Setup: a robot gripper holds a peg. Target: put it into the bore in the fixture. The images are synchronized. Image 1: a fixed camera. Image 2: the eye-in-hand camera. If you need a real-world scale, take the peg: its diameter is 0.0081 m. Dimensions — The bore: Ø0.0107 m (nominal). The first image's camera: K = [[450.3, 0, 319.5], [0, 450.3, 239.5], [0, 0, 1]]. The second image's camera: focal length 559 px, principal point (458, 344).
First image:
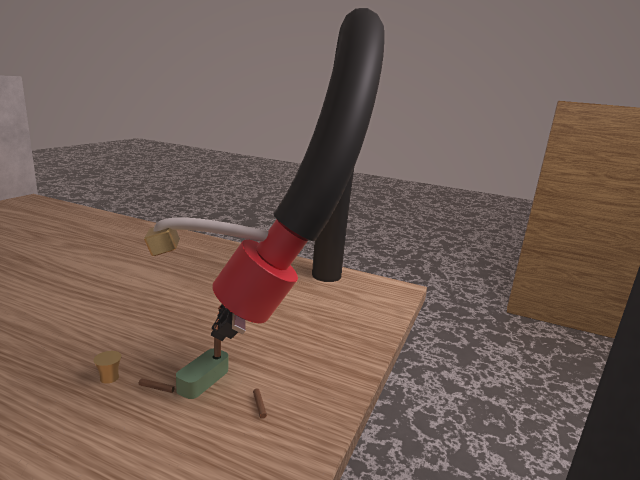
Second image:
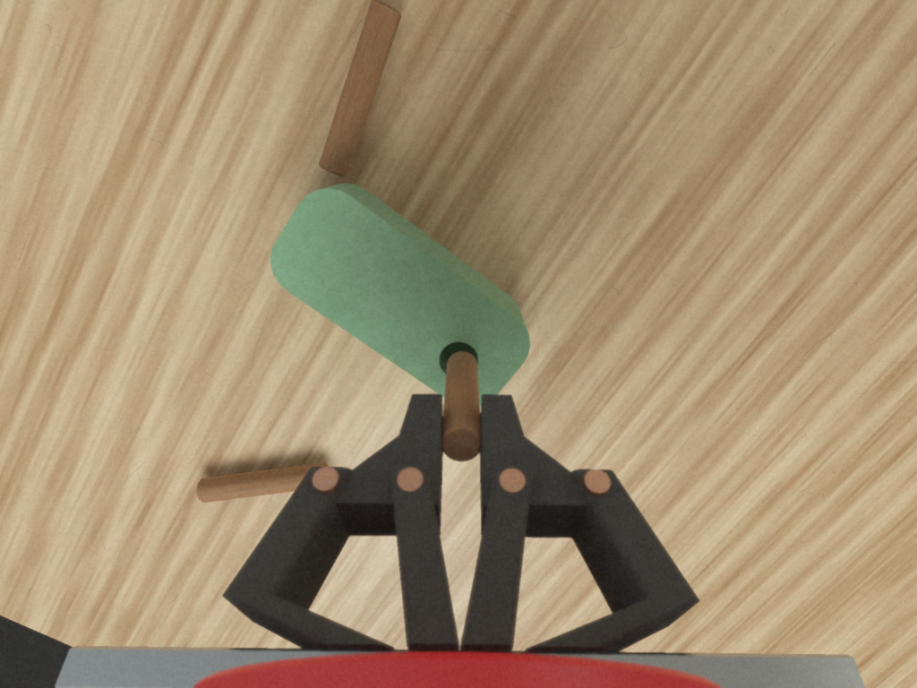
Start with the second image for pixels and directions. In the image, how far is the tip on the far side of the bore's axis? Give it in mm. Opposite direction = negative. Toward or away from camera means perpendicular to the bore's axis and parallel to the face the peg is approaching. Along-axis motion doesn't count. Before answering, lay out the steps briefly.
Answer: The second image: tip at (462, 364), bore at (458, 360)
The first image: tip at (217, 355), bore at (216, 356)
Let g be the gap along the axis, d the offset away from the second image's camera, and s the offset to the right in the second image
s ≈ 0.9 mm
In the second image it looks 1.2 mm out along the axis: 0.36 g + 0.93 d - 0.01 s = 1.2
In the first image it looks 1.5 mm out along the axis: 0.82 g - 0.04 d + 0.57 s = 1.5
Solving: g = 1.2 mm, d = 0.8 mm
Answer: +0.8
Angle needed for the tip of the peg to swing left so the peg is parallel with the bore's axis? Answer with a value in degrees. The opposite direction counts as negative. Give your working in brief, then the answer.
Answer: Tip at (462, 364)
30 mm back along its center line: (461, 415)
If it were straight, that would be at (461, 414)
The difference has a component of 0.0 px right
At about 4.58 px/mm, that's 0.0 / 4.58 = 0.0 mm
Its rear end leans asin(0.0 / 30) = 0° that way
Answer: 0
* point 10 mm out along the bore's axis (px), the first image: (216, 350)
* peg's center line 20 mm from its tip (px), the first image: (217, 341)
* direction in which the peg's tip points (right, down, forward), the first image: [-0.08, 0.94, 0.34]
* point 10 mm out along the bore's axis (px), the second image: (458, 374)
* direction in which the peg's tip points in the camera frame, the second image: [0.01, -0.33, 0.94]
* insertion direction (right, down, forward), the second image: [0.01, -0.33, 0.94]
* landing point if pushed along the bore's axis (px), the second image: (462, 363)
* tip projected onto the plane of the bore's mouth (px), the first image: (217, 356)
